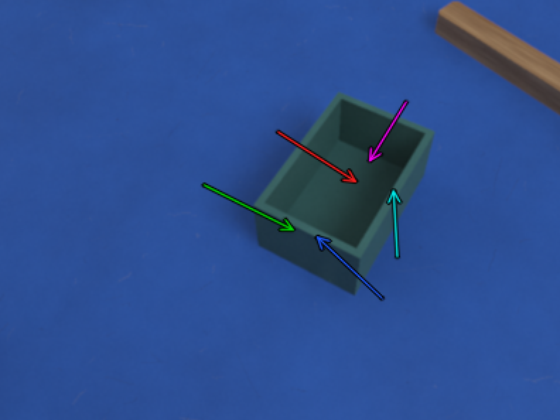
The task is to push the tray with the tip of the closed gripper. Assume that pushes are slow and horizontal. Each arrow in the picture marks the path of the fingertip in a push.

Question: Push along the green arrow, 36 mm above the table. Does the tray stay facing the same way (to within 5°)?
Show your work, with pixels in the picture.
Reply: The push goes from [203, 185] to [292, 229].
In the picture, it goes mostly right.
The center of mass is at [345, 193]. Projected to the push's height, it's at [347, 172].
The push's line passes below the center of mass.
Pushing right, below the center of mass, turns it counterclockwise.
Answer: No.
